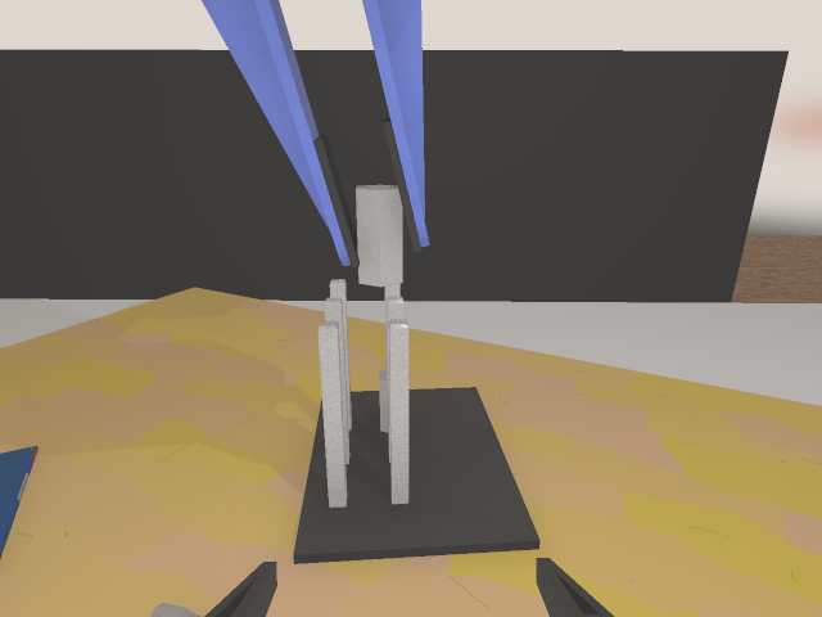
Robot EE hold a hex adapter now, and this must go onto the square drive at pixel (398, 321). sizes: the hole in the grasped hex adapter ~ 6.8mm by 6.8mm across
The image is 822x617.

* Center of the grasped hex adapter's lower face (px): (381, 280)
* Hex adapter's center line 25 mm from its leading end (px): (379, 194)
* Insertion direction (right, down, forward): [0.00, 0.94, 0.33]
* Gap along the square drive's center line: 16.7 mm
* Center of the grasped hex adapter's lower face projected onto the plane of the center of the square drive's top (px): (381, 332)
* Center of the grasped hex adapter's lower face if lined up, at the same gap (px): (398, 271)

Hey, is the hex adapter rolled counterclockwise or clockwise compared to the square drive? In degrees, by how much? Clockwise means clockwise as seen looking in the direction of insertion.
Clockwise, 2°

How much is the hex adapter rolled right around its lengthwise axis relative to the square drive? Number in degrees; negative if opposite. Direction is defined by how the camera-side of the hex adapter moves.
-2

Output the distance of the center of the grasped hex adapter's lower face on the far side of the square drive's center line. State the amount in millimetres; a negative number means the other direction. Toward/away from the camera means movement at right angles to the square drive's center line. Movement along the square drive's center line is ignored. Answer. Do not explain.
-9.3

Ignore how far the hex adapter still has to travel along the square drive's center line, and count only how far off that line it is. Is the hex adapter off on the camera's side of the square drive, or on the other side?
the camera's side

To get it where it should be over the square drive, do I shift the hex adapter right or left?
right

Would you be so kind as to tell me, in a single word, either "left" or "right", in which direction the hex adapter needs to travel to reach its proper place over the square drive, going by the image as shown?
right
